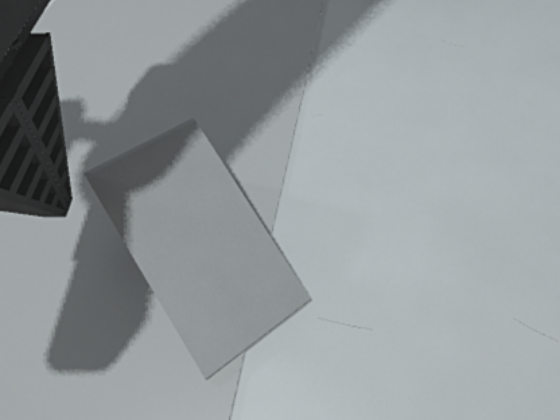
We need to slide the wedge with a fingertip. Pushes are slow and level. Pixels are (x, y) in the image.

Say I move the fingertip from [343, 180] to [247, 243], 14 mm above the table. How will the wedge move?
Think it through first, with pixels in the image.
In the image, it goes mostly left.
The center of mass is at [188, 225].
The push's line passes below the center of mass.
Pushing left, below the center of mass, turns it clockwise.
Answer: It slides, and turns clockwise by about 15° (seen from above).
